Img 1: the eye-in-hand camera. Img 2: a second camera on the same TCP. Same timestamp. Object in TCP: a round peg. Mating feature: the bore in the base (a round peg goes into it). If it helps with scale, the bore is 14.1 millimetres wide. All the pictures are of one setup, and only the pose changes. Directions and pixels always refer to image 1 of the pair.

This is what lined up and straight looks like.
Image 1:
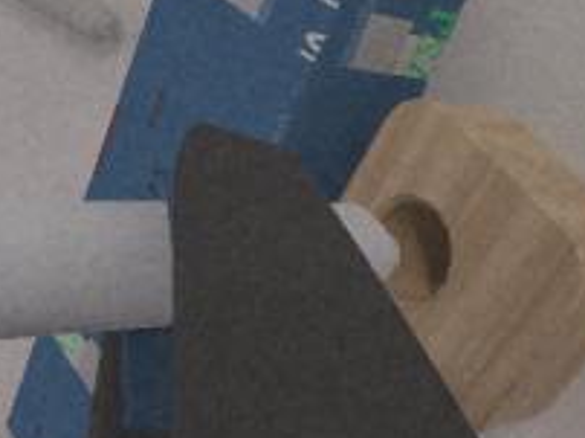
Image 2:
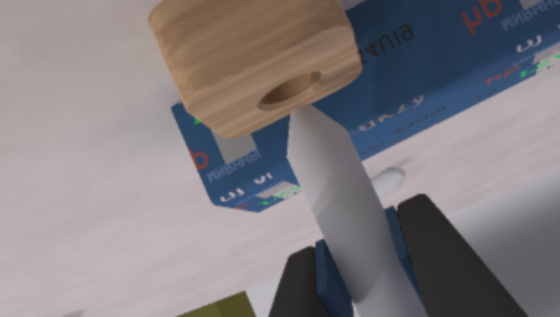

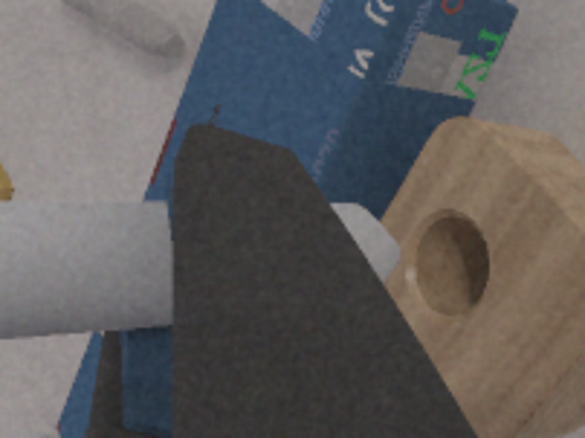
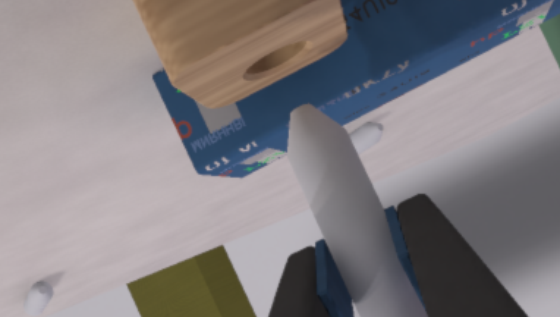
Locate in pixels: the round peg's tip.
(386, 253)
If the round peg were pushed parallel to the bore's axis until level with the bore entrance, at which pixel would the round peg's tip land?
(438, 254)

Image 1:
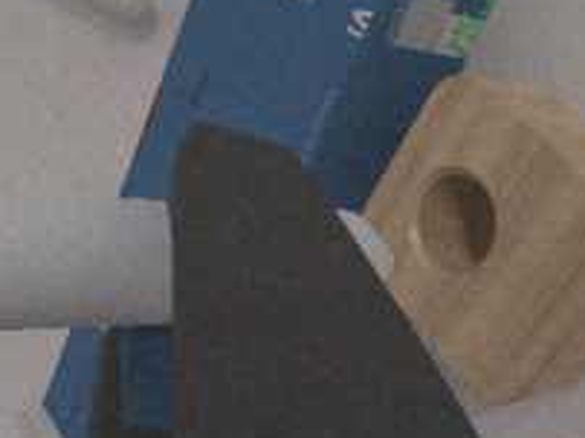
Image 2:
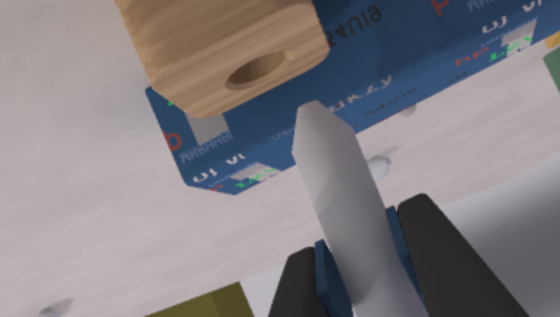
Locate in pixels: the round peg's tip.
(380, 263)
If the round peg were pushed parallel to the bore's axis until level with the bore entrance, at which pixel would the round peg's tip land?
(432, 260)

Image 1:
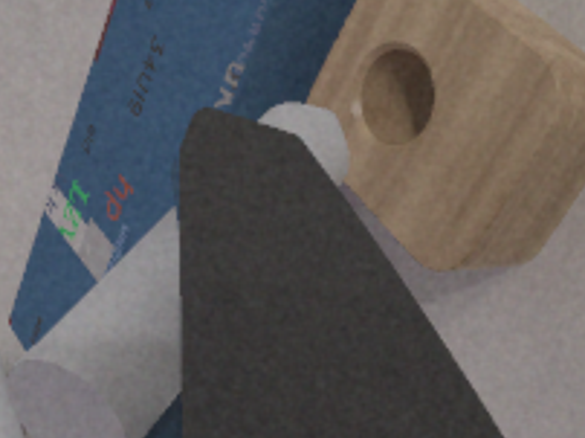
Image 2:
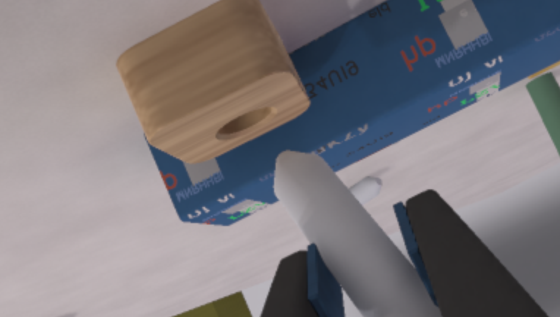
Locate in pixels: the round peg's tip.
(324, 123)
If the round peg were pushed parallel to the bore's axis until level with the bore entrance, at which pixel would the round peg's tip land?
(379, 128)

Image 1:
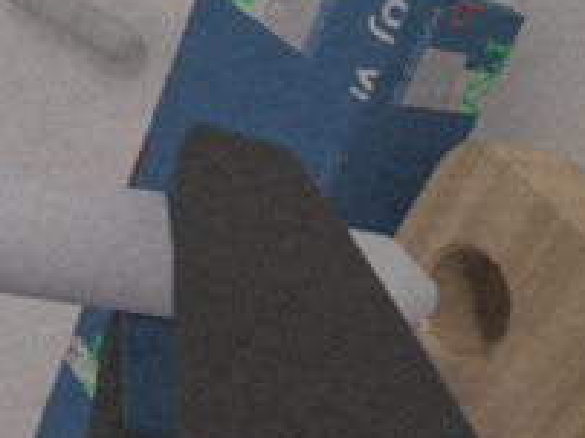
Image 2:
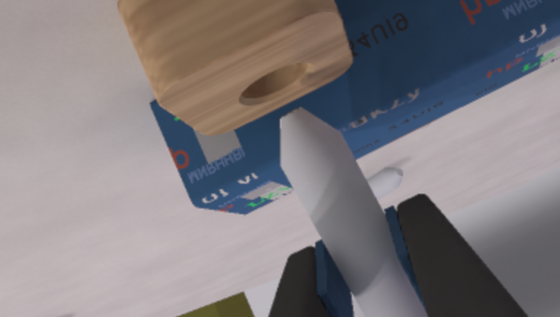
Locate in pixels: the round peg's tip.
(426, 298)
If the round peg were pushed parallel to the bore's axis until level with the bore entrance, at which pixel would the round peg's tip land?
(453, 295)

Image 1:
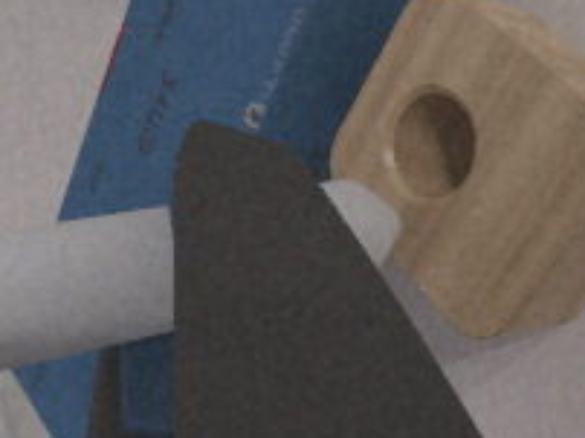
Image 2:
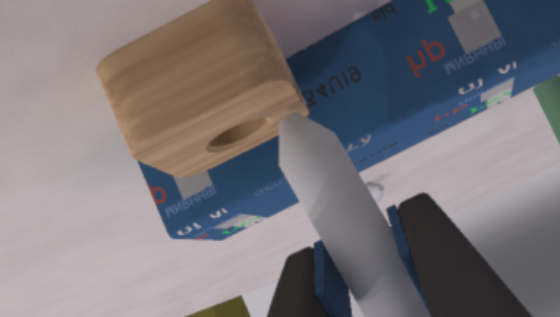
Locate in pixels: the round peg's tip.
(387, 223)
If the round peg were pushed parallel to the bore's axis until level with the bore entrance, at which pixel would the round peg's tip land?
(397, 223)
